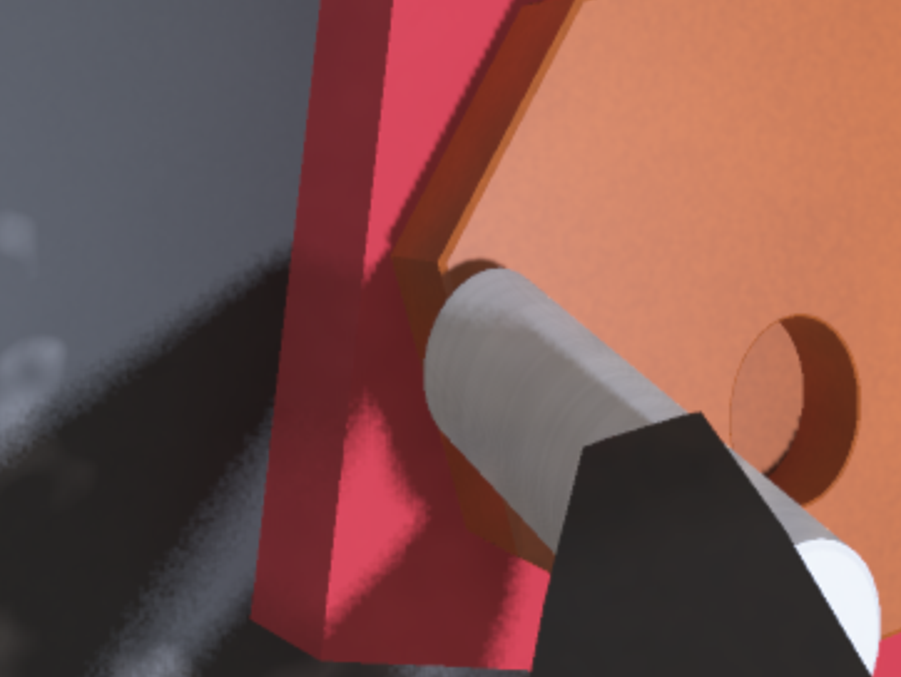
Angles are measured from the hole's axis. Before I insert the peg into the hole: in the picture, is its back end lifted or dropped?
Dropped
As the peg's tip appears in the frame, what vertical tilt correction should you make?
Tip tilted down
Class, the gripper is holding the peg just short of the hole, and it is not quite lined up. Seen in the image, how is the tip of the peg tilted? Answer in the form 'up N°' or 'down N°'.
up 14°
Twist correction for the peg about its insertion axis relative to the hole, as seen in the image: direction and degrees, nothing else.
clockwise 4°
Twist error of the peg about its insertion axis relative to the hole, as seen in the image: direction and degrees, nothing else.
counterclockwise 4°
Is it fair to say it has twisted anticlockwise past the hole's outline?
Yes
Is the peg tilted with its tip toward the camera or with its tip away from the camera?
It's tilted 8° with its tip toward the camera.
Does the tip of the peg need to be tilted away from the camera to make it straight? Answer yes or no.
yes
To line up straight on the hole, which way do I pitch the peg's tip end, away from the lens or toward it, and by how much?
Away from the lens, 8°
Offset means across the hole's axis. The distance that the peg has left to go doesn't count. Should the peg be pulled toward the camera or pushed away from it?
pushed
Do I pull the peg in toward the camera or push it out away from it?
Push it out away from the camera, 27.6 mm.
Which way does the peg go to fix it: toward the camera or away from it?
Away from the camera, 27.6 mm.
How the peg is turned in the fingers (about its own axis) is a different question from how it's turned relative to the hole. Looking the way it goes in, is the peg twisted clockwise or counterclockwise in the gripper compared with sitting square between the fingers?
It's twisted clockwise in the gripper.
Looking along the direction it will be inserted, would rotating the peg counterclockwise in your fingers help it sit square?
Yes
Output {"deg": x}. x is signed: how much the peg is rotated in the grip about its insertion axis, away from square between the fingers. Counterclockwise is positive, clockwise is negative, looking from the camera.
{"deg": -28}
